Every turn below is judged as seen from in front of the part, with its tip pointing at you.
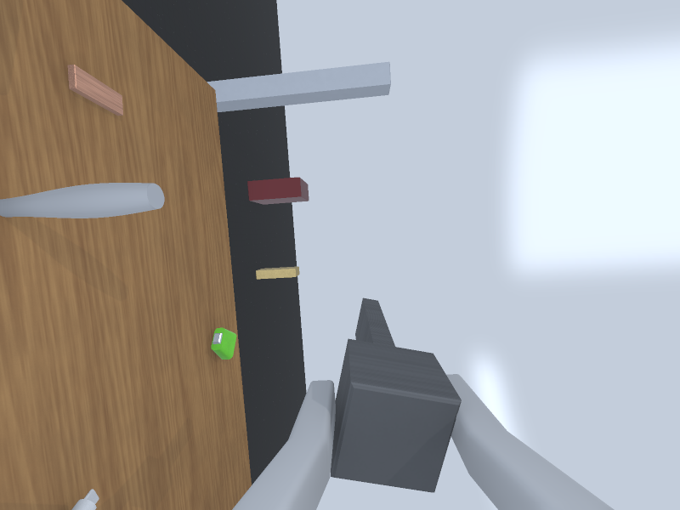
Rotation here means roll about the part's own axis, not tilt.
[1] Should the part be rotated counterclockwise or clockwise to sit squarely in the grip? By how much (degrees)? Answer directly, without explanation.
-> 15° clockwise
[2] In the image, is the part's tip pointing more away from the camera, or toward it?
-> Away
